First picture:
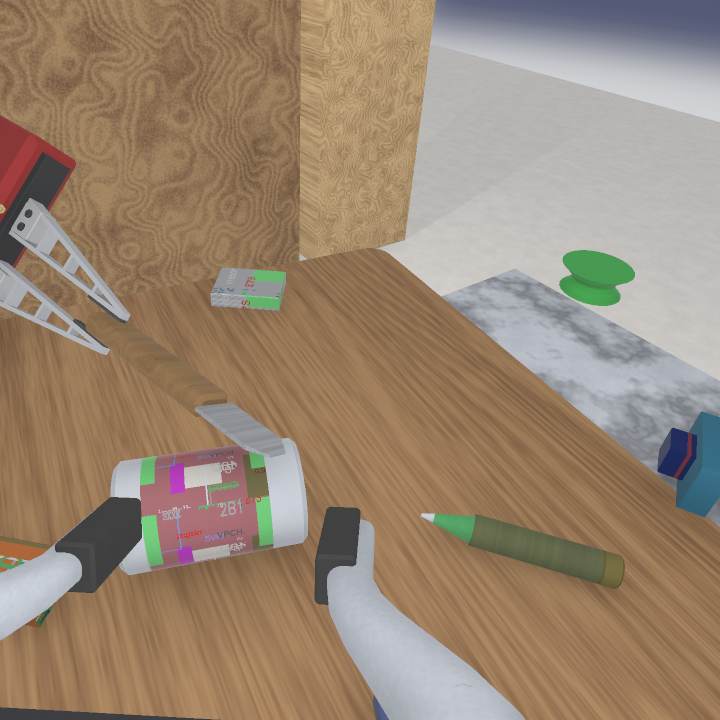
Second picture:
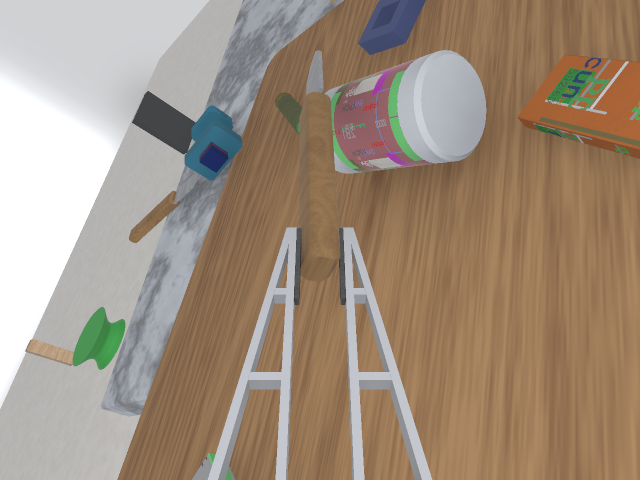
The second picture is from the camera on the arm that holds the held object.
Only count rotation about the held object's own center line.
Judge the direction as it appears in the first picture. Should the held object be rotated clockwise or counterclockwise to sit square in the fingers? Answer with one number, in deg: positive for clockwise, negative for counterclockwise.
17
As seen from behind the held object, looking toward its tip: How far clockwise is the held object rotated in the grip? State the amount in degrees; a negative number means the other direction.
17
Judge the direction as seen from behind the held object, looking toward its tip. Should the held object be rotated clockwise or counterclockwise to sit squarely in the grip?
counterclockwise
